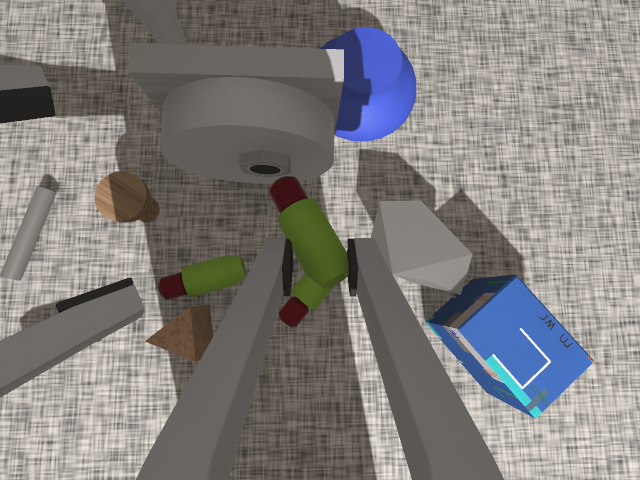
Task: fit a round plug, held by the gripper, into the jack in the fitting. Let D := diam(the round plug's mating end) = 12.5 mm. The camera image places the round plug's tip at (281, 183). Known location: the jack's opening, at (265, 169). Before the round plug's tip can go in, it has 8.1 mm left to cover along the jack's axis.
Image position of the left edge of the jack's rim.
(249, 168)
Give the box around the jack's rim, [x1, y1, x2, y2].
[249, 164, 280, 174]
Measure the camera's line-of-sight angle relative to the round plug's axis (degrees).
61°
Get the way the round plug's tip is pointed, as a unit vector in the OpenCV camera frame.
[-0.47, -0.82, 0.33]
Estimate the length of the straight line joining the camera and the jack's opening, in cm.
17.1 cm
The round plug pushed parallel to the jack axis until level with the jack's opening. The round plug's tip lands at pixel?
(282, 163)
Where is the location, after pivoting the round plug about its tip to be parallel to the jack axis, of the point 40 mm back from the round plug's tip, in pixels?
(278, 287)
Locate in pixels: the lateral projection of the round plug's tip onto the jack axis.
(264, 188)
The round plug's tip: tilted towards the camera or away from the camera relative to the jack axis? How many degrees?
away, 18°
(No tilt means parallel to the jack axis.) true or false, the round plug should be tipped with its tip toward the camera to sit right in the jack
true
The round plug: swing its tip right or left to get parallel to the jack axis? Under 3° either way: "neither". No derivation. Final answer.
right
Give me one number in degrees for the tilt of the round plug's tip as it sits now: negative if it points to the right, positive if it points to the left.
+27°
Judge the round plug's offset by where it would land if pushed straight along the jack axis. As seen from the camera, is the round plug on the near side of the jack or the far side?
near
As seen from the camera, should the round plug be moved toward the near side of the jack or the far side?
far
